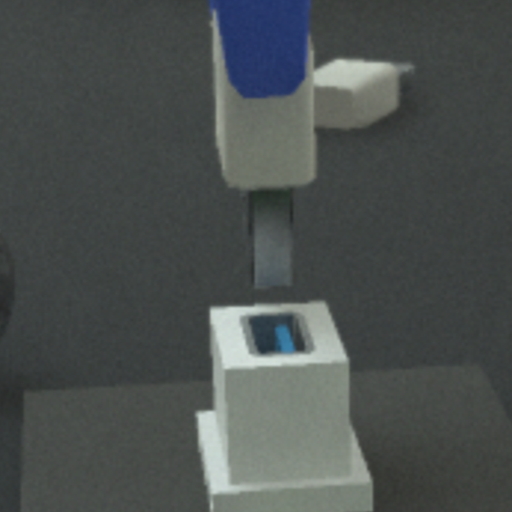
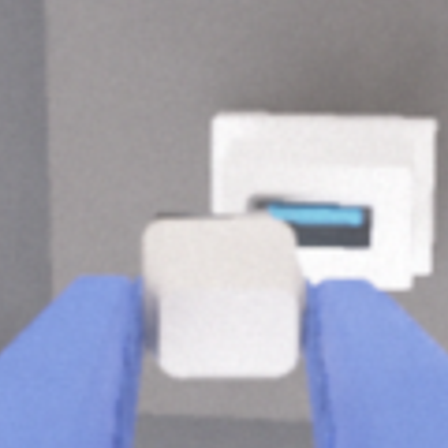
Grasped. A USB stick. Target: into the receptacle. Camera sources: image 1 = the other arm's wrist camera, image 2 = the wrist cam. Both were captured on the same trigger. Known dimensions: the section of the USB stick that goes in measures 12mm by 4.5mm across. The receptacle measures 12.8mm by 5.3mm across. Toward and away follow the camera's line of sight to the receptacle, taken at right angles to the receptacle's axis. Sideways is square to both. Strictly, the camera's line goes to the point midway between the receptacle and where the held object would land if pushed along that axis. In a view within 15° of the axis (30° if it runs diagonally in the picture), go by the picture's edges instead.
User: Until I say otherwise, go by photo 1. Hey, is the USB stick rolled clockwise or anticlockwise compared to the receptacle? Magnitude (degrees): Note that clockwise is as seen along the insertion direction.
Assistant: 0.0 degrees
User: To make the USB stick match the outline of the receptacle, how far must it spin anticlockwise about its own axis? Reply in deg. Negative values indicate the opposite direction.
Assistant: 0.0
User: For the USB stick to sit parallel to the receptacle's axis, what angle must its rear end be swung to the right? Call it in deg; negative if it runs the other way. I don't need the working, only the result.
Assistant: -0.5
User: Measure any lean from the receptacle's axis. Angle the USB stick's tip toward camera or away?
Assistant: toward
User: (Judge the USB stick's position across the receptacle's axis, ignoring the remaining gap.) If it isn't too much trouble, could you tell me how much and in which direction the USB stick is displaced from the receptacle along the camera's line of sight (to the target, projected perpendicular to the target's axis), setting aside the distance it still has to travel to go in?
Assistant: 10 mm away from the camera
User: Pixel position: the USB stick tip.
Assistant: [268, 262]
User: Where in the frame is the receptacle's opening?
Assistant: [276, 333]
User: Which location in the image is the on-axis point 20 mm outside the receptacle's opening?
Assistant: [270, 151]
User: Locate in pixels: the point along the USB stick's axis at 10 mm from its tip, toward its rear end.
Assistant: [265, 180]
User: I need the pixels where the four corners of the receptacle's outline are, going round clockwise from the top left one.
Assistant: [247, 316], [294, 314], [307, 351], [257, 354]
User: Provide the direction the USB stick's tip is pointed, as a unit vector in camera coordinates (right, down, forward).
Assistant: [-0.04, 0.84, 0.54]
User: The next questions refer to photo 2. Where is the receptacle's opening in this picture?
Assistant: [313, 225]
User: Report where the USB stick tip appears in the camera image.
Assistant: [212, 232]
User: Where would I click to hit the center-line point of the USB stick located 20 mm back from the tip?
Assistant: [221, 290]
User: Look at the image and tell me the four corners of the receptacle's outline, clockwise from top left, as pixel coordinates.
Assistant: [253, 199], [374, 203], [373, 252], [253, 247]
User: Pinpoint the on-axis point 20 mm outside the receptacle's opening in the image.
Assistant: [297, 279]
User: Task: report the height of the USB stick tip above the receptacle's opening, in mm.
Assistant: 5
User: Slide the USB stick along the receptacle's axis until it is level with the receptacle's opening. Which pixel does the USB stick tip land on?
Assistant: [218, 220]
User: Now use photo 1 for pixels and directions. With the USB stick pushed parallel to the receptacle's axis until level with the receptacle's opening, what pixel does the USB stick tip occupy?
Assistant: [269, 305]
